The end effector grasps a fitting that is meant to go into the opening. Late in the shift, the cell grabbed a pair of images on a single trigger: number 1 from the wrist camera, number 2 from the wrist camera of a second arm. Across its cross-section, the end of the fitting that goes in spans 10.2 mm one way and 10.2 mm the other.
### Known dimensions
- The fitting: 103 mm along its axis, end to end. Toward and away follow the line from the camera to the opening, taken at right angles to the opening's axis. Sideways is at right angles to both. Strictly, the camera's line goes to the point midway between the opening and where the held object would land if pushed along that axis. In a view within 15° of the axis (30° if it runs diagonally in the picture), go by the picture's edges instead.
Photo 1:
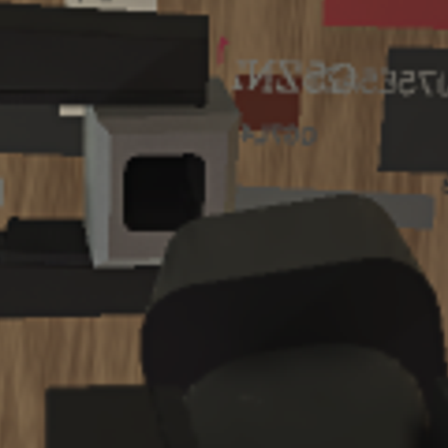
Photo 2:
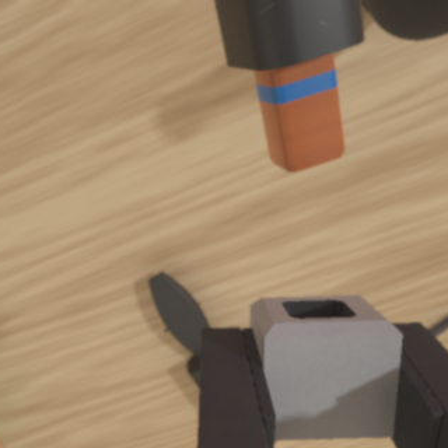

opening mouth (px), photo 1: (164, 193)
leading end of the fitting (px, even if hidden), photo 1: (279, 255)
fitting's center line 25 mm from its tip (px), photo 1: (284, 294)
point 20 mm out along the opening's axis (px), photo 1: (185, 252)
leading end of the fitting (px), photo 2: (307, 160)
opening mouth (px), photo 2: (317, 308)
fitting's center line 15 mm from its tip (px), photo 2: (292, 64)
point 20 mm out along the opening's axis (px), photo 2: (323, 180)
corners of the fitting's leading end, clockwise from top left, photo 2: (271, 163), (321, 147), (345, 156), (291, 173)
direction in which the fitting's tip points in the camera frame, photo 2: [0.25, 0.85, 0.47]
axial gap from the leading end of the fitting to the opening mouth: 22.5 mm
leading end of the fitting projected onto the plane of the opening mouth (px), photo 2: (302, 292)
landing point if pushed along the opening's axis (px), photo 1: (246, 188)
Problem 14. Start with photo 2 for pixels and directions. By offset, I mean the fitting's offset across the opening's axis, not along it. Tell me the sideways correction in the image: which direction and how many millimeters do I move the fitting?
Right, 2.6 mm
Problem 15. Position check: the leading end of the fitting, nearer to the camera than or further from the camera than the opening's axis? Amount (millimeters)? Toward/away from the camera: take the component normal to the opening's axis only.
10.2 mm further
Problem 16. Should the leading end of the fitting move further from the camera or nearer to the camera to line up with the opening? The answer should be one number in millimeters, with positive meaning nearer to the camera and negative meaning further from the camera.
10.2
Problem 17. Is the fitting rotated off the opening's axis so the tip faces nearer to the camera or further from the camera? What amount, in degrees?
13° further
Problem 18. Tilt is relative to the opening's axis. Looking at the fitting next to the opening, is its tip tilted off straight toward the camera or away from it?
Its tip is tilted off away from the camera.
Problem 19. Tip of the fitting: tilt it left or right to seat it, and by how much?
Left by 11°
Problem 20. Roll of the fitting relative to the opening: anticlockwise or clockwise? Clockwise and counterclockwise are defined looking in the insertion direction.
anticlockwise
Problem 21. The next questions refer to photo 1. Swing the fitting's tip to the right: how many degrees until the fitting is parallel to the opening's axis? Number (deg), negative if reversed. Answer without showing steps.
-4
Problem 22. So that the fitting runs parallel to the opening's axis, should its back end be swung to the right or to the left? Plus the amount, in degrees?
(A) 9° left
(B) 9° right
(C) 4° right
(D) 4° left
C
